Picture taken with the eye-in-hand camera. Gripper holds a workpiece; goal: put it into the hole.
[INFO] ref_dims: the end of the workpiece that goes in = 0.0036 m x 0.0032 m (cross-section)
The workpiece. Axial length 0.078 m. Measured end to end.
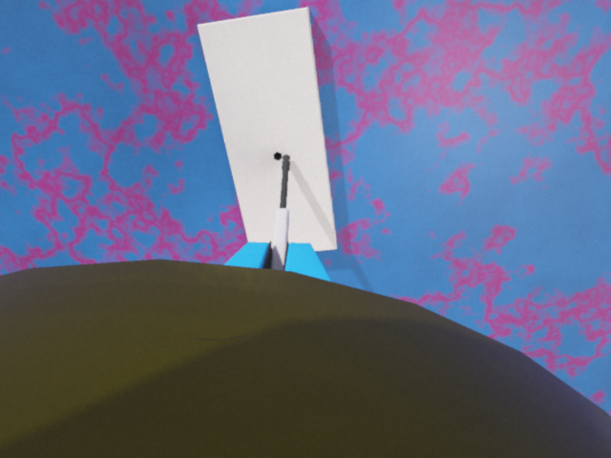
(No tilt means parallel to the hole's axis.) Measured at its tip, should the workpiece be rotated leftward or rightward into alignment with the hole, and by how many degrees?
Rightward, 6.7°
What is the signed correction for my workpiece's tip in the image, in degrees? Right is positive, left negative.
6.7°
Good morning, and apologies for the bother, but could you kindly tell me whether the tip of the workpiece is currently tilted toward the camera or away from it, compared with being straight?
Toward
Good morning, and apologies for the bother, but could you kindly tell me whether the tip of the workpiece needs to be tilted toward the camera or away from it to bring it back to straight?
Away
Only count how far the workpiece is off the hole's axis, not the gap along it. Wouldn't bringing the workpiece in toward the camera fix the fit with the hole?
No
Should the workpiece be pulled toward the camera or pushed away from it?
pushed
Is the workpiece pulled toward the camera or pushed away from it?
pulled
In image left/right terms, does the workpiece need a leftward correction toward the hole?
Yes
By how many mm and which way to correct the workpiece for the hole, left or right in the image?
3.6 mm left
